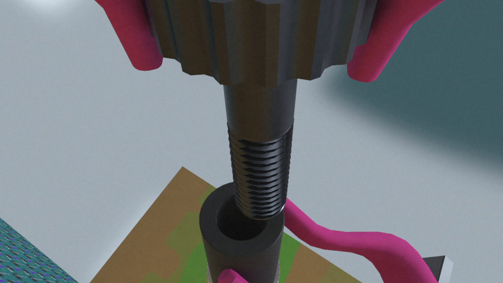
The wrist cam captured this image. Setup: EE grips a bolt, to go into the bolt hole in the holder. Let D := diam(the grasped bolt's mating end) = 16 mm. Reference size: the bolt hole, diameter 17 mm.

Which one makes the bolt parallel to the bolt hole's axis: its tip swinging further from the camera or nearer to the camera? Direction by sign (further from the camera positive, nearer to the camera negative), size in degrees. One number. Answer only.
0
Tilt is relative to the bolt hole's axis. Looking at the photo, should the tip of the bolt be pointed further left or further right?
It should be pointed further left.
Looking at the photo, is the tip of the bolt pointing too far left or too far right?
It's pointing too far right.
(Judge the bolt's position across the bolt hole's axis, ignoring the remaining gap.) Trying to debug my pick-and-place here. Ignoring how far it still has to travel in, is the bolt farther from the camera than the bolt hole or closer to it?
Farther
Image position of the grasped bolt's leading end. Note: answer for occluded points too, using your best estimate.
(260, 199)
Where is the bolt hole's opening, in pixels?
(241, 215)
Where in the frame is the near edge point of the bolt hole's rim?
(241, 240)
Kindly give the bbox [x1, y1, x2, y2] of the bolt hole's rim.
[215, 193, 268, 240]
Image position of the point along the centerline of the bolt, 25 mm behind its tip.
(260, 148)
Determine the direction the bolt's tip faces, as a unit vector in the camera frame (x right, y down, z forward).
[0.03, 0.64, 0.77]
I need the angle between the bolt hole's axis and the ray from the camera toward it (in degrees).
28
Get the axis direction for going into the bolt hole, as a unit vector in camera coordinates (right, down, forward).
[0.00, 0.64, 0.77]
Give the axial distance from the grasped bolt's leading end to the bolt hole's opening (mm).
6.9
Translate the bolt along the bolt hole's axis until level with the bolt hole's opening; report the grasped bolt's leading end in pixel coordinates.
(260, 210)
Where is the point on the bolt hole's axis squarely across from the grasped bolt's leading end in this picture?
(241, 205)
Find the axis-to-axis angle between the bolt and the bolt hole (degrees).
2
